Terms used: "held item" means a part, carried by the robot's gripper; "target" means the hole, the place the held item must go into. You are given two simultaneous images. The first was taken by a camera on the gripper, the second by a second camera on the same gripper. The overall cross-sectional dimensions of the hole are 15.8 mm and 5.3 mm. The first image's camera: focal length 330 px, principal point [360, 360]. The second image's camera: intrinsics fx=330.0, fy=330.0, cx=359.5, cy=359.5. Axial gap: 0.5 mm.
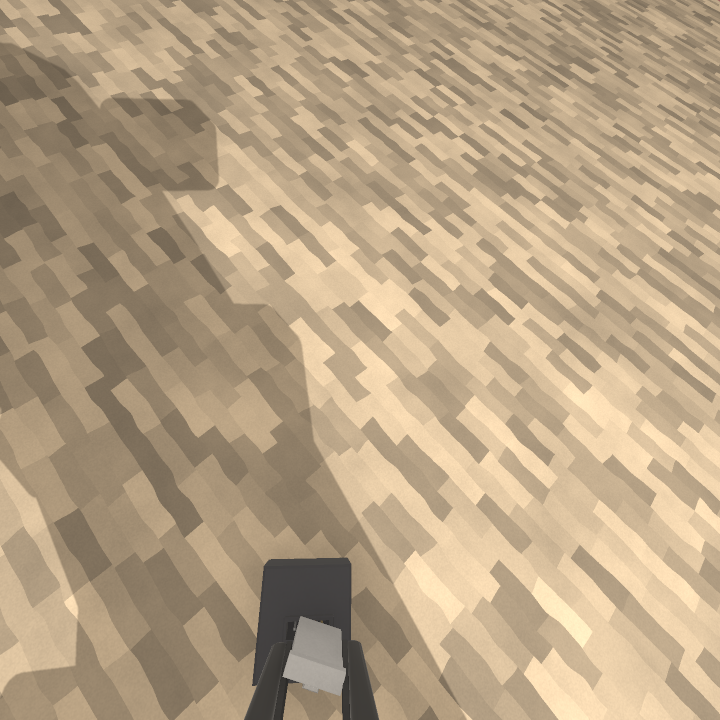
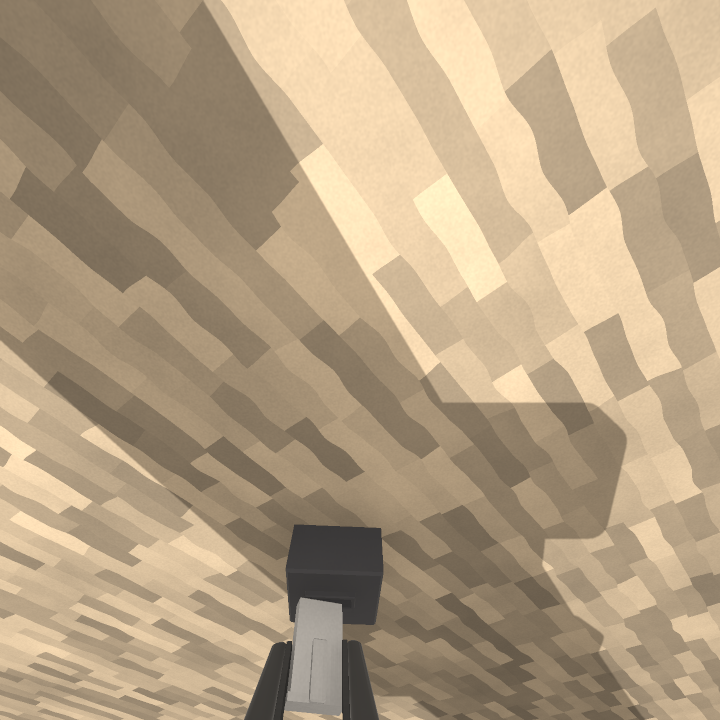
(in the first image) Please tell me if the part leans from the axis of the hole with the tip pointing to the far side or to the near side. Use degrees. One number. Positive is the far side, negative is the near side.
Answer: -4
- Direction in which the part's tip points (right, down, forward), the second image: [-0.05, -0.40, 0.91]
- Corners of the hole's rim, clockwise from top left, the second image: [307, 598], [351, 600], [351, 607], [308, 606]
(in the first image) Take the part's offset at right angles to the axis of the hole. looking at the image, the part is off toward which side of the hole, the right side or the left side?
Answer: the right side
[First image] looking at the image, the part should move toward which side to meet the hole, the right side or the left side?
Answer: the left side
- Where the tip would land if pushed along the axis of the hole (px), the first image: [318, 629]
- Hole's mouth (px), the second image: [329, 603]
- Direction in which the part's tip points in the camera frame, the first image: [-0.08, 0.32, 0.94]
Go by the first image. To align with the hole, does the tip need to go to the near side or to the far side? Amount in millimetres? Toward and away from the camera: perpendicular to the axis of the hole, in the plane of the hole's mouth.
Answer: Near side, 0.3 mm
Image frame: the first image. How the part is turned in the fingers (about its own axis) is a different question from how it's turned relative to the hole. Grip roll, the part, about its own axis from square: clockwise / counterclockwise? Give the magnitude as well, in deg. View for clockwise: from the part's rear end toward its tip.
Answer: Clockwise, 16°
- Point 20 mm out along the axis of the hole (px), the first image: [307, 653]
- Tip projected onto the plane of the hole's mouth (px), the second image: [319, 602]
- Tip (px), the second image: [319, 604]
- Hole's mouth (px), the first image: [308, 629]
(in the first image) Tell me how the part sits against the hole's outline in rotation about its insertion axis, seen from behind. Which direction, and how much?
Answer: Clockwise, 16 degrees
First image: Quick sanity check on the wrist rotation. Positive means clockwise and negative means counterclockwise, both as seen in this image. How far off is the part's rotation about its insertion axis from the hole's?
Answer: 16°
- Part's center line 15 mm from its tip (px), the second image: [316, 655]
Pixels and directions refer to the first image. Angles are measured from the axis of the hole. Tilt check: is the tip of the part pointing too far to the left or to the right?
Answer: right
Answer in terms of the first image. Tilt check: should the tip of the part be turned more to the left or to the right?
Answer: left
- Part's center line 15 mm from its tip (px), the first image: [316, 651]
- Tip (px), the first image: [318, 630]
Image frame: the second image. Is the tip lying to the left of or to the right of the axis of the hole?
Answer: Left
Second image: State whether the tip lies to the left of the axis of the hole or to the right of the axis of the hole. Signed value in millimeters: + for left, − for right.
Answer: 3.7
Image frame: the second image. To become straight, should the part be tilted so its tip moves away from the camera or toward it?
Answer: It should be tilted so its tip moves toward the camera.
